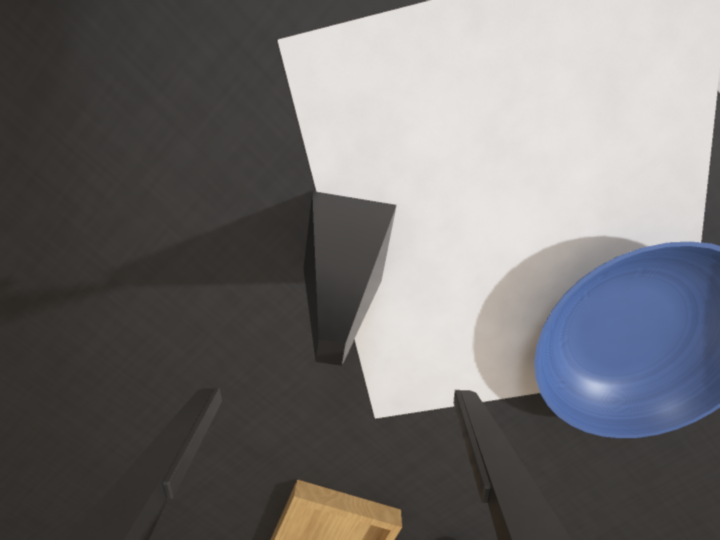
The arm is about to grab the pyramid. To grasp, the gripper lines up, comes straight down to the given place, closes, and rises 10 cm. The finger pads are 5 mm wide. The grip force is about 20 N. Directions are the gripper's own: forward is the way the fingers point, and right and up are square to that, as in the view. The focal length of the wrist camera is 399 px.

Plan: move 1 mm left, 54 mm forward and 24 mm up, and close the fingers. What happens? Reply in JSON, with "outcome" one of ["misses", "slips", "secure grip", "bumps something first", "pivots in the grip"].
{"outcome": "misses"}
